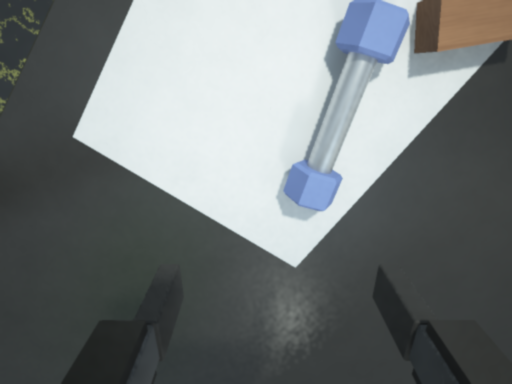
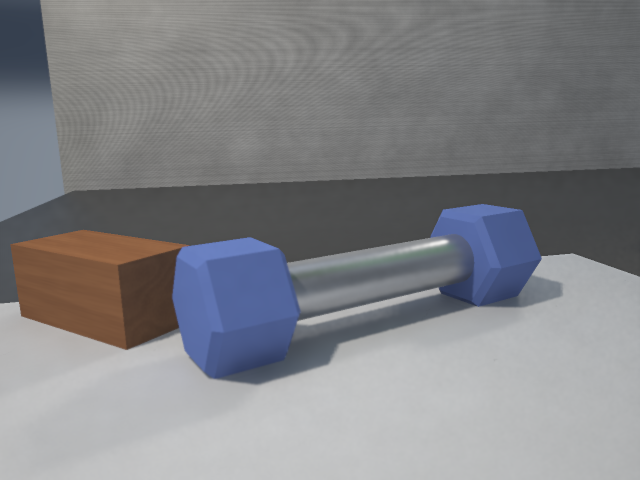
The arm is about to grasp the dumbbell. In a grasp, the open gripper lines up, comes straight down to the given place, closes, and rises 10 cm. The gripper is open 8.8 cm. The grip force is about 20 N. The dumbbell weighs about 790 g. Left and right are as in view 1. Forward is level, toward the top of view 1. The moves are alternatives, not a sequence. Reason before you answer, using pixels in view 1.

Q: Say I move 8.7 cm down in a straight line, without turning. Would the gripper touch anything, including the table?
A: Path of the gripper's tip: [278, 281] to [270, 200]
Height above the table: 17.8 cm to 9.1 cm
Nothing is in the way.
Answer: No

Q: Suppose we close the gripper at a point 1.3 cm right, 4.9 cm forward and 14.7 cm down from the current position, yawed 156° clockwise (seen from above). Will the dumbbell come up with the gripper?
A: Open fingertips: [237, 138] and [333, 96]
Their height above the table: 3.0 cm
Way in: a finger hits the dumbbell at [347, 103].
Answer: No.

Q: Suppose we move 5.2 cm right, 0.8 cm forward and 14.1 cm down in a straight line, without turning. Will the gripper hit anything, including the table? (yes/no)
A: Path of the gripper's tip: [278, 281] to [326, 166]
Height above the table: 17.8 cm to 3.6 cm
Nothing is in the way.
Answer: no
